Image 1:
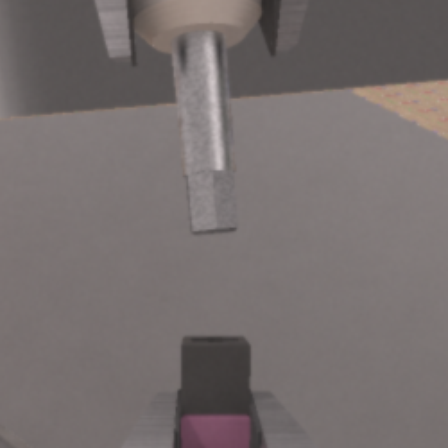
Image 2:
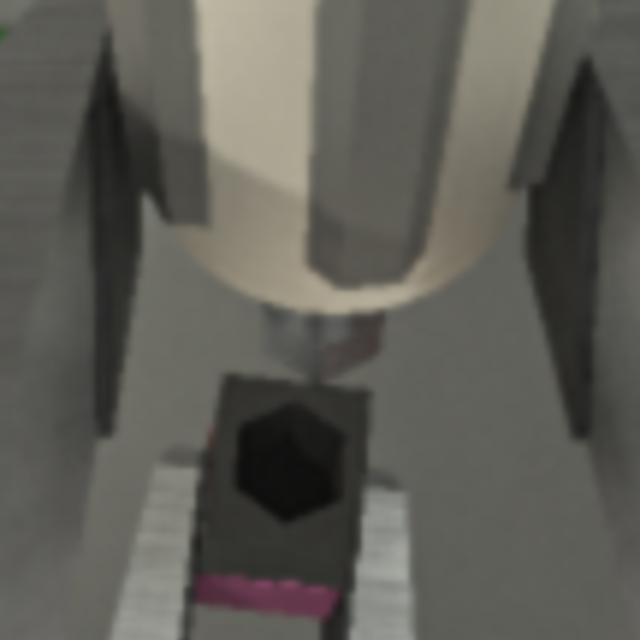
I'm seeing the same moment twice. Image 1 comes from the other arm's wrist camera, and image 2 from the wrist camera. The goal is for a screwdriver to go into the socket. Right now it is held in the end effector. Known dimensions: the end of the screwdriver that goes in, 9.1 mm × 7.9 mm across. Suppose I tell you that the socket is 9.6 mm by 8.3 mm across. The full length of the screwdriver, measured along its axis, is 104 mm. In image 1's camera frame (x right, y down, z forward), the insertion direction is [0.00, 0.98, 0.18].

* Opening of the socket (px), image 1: (214, 339)
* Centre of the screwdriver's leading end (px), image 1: (214, 233)
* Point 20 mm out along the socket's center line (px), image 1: (215, 220)
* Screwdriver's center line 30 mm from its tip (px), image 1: (199, 49)
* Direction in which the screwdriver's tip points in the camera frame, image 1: [0.09, 0.98, 0.19]
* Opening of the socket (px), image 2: (291, 461)
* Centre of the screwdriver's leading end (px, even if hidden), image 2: (321, 323)
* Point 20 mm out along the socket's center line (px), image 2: (320, 382)
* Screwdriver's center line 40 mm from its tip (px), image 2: (336, 83)
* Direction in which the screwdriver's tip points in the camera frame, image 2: [-0.01, 0.44, 0.90]
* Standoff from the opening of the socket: 18 mm
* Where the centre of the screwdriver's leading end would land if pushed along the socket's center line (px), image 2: (295, 401)
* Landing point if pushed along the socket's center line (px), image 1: (213, 337)

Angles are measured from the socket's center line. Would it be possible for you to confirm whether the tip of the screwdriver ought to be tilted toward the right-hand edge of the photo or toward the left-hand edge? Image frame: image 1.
It ought to be tilted toward the left-hand edge.

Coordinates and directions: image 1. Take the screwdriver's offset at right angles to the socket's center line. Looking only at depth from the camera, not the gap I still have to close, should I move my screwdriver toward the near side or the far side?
Toward the near side.

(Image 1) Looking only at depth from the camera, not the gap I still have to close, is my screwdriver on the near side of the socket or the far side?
It's on the far side.

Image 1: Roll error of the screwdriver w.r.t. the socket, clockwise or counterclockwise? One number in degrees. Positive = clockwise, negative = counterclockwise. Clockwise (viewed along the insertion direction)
-5
